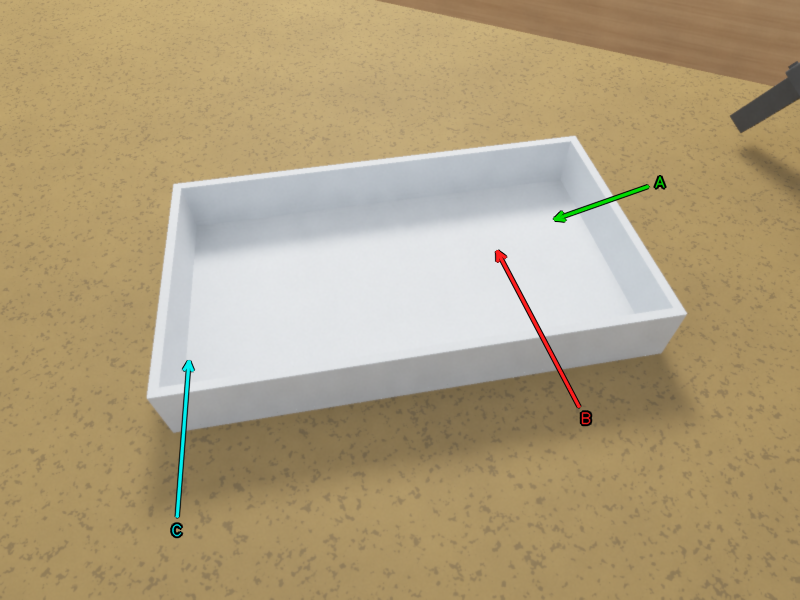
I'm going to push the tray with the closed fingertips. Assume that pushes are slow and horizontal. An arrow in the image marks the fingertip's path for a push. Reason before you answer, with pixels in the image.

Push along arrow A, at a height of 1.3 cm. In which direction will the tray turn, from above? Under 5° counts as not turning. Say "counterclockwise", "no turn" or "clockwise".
Center of mass: (402, 272)
Path: (647, 186) to (555, 219)
Looking along the push, its line passes 0.4 cm left of the center of mass.
That leaves almost no lever to turn it.
Answer: no turn
